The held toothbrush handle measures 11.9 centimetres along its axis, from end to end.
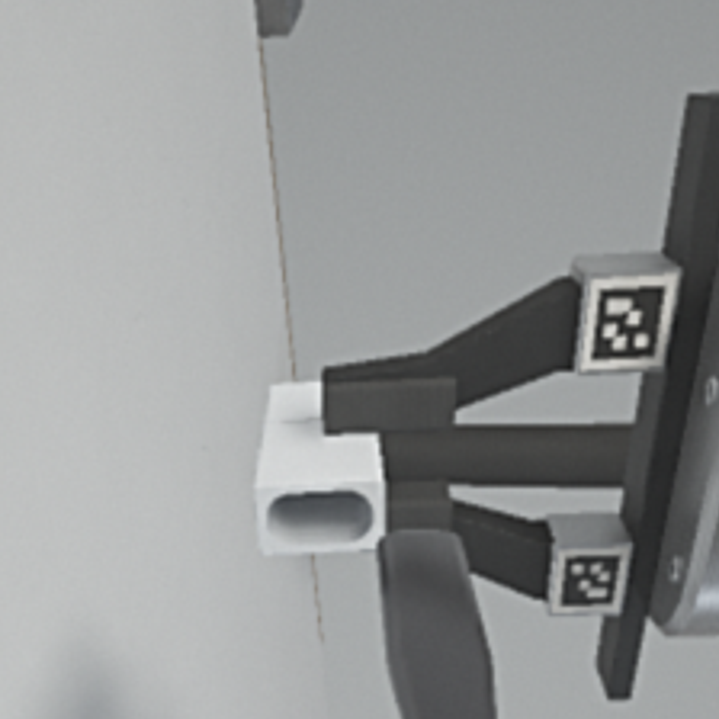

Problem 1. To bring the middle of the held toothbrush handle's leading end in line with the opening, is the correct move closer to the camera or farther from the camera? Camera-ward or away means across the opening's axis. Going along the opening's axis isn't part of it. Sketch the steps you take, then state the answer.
Leading end at (416, 538), opening at (319, 518)
Gap along the axis ≈ 1.9 mm
Pushed straight in, it lands at (416, 534)
Its miss has a component of 26.8 px farther from the camera
Scale that way ≈ 5.08 px/mm
Offset = 26.8 / 5.08 = 5.3 mm
Answer: closer
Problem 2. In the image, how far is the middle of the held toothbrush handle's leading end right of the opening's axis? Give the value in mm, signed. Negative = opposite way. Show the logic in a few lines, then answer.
Leading end at (416, 538), opening at (319, 518)
Gap along the axis ≈ 1.9 mm
Pushed straight in, it lands at (416, 534)
Its miss has a component of 94.8 px right
Scale that way ≈ 5.24 px/mm
Offset = 94.8 / 5.24 = 18.1 mm
Answer: +18.1
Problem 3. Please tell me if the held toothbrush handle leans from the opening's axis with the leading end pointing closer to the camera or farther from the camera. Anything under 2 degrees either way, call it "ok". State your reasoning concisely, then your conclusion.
If it were straight, the held toothbrush handle would be seen about 24° from end-on
It's seen about 24° from end-on
Its tail end leans 24 - 24 = 0°
Answer: ok
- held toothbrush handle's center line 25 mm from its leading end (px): (427, 599)
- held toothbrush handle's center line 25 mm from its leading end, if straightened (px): (427, 599)
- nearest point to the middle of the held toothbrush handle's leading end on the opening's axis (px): (319, 522)
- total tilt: 0 degrees
